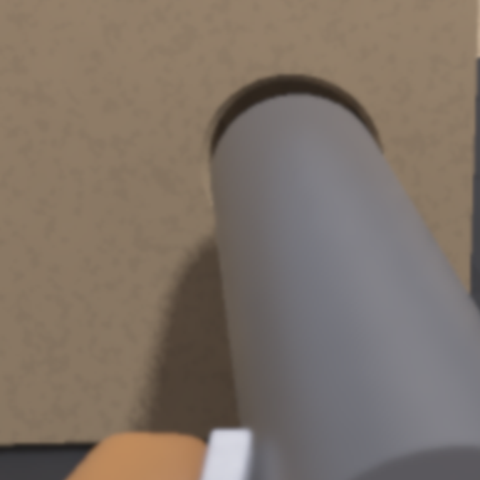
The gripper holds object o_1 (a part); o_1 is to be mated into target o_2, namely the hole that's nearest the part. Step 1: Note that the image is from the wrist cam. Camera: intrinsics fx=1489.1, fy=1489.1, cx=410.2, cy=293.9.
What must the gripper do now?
Swing the part's rear end 5 deg left and 4 deg farther from the camera, pivoting on its tip. Shift the part 1.8 mm farther from the camera. Then push it straight in.
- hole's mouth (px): x=292, y=163
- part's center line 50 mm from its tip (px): x=362, y=365
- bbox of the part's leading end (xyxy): [210, 95, 381, 262]
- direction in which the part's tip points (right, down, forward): [-0.16, -0.31, 0.94]
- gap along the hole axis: 11.0 mm
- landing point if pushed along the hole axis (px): x=296, y=146
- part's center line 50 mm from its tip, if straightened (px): x=301, y=421
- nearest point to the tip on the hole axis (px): x=292, y=198
